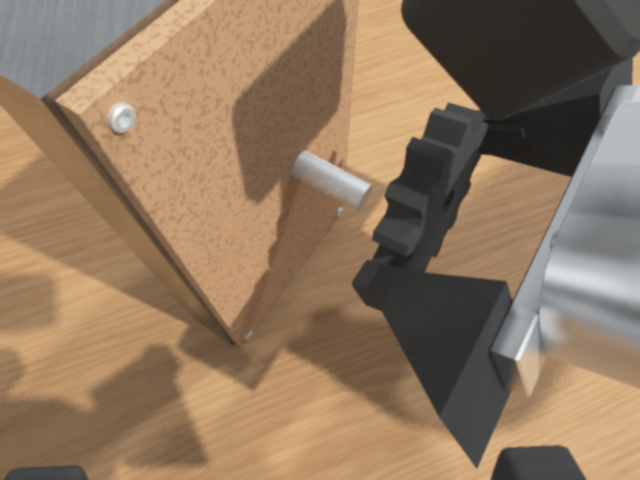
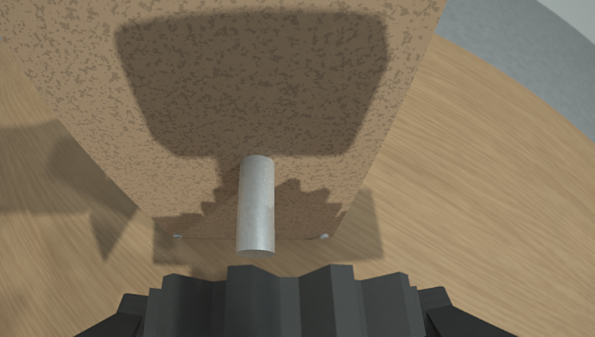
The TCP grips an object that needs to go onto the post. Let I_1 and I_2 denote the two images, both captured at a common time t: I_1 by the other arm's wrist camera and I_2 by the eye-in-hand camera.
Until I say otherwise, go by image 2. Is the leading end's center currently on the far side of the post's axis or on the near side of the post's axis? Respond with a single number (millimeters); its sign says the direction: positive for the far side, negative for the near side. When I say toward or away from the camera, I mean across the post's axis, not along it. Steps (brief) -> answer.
Image 2: leading end at [283, 308], post at [255, 254]
Image 1: leading end at [415, 192], post at [365, 198]
Let g be the gap along the axis, d the offset away from image 2's camera, and s the offset to the right in image 2
s ≈ 6.4 mm
In image 2 it looks 12.0 mm out along the axis: 0.97 g + 0.23 d - 0.01 s = 12.0
In image 1 it looks -8.9 mm across the axis (down is positive): 0.55 d - 0.83 s = -8.9
Solving: g = 14.0 mm, d = -6.5 mm
Answer: -6.5
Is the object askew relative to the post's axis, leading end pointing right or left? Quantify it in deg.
Right, 1 deg
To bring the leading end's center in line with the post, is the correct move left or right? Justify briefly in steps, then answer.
Leading end at [283, 308], post at [255, 254]
Gap along the axis ≈ 13.9 mm
Pushed straight on, it lands at [282, 247]
Its miss has a component of 26.8 px right
Scale that way ≈ 4.17 px/mm
Offset = 26.8 / 4.17 = 6.4 mm
Answer: Left
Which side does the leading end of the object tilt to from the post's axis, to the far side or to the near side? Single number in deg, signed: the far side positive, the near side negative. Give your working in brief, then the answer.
If it were straight, the object would be seen about 88° from end-on
It's seen about 78° from end-on
Its rear end leans 88 - 78 = 10° to the near side, so its leading end points to the far side
Answer: 10
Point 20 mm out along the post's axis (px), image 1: [419, 227]
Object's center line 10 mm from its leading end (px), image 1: [445, 204]
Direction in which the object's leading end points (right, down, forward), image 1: [-0.82, -0.40, 0.40]
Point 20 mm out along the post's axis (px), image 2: [255, 334]
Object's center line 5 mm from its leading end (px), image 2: [284, 330]
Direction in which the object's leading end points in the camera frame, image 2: [-0.04, -0.77, 0.63]
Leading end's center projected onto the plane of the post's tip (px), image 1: [377, 173]
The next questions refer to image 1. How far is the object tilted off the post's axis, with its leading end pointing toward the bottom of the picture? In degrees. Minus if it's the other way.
5
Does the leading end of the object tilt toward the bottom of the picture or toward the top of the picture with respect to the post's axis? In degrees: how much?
Down, 5 deg
